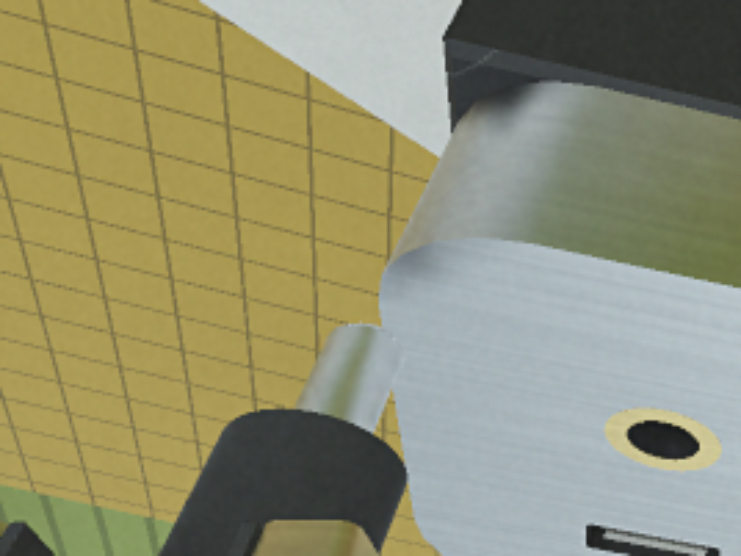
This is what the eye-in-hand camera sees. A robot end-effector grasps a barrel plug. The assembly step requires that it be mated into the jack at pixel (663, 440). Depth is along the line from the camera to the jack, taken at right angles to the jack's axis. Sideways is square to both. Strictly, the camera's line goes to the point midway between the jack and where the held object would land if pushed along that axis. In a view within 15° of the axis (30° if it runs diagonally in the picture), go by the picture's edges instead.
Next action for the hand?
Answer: Swing the barrel plug's tail end 5° to the far side, pivoting on its tip. Move the barrel plug 23.6 mm right and 8.1 mm to the far side. Then push it straight in.
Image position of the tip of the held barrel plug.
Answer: (370, 339)
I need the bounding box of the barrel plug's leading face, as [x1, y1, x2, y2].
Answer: [343, 323, 396, 355]
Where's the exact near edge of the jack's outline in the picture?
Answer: (672, 423)
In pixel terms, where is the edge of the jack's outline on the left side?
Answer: (627, 429)
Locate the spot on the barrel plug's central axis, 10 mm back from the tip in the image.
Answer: (320, 450)
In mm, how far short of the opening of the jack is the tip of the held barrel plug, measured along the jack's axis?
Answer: 3.6 mm
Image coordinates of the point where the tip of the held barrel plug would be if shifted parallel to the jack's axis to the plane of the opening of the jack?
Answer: (388, 301)
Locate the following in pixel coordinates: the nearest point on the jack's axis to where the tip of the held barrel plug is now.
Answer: (651, 477)
